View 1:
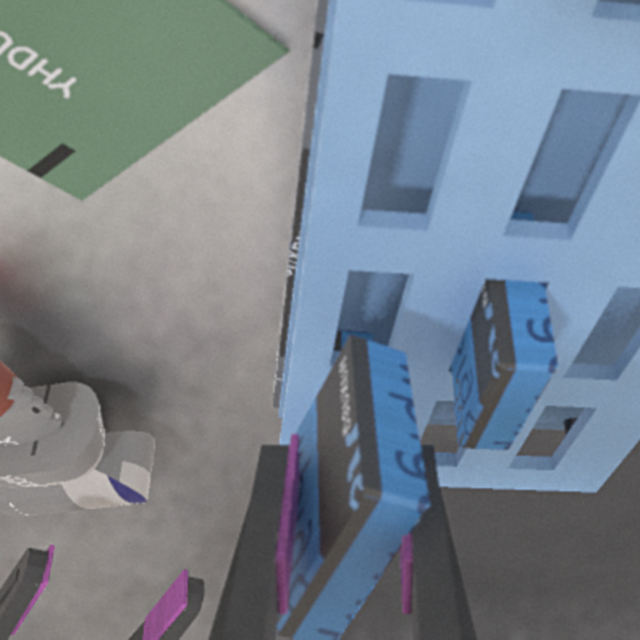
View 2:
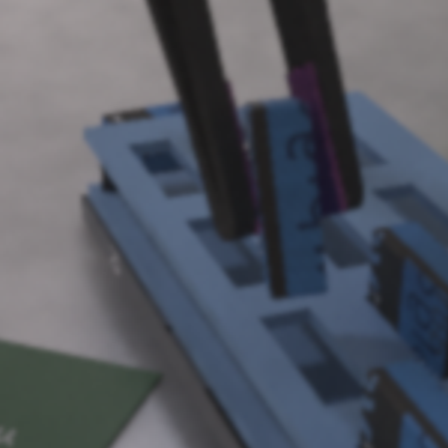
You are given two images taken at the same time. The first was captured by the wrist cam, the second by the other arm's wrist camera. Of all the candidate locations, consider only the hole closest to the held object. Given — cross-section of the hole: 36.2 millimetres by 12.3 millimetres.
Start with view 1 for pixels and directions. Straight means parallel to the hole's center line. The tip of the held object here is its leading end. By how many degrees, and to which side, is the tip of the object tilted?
3° to the left
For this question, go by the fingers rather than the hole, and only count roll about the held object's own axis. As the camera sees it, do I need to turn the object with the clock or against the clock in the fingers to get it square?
against
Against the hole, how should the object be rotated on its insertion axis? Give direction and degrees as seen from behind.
Anticlockwise 18°
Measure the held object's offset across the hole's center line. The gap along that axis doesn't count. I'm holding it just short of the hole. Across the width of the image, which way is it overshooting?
To the left.
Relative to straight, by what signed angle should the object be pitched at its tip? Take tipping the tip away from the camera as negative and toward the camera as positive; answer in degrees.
+21°
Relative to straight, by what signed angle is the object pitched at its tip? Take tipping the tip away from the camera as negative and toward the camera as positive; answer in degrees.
-21°
